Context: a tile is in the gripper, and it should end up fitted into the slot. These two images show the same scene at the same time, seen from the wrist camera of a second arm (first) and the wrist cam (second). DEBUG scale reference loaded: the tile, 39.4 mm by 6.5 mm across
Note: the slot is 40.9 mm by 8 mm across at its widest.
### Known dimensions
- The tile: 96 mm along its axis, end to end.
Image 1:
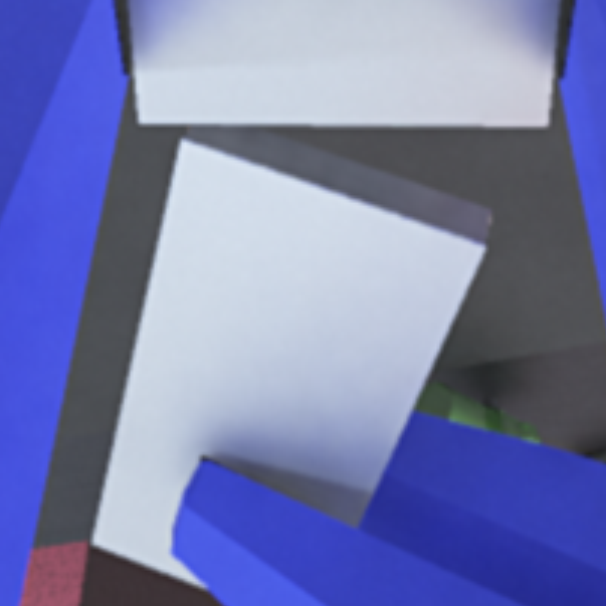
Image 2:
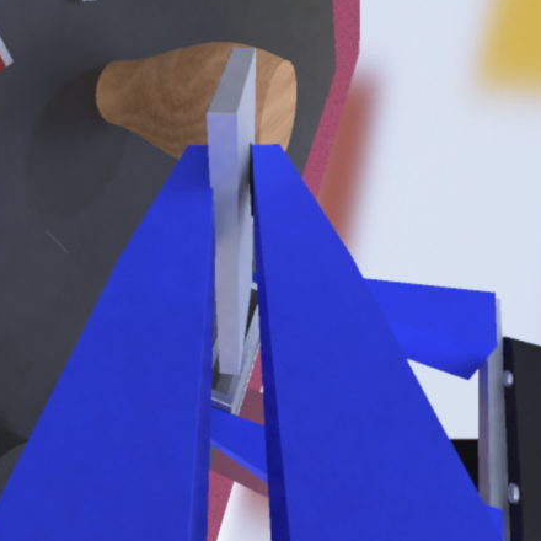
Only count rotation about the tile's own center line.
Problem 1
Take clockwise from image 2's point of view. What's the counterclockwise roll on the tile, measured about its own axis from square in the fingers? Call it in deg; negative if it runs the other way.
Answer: -8
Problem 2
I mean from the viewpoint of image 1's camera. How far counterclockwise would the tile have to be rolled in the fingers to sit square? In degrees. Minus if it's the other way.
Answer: -8
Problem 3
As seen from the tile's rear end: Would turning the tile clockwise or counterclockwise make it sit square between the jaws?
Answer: Counterclockwise
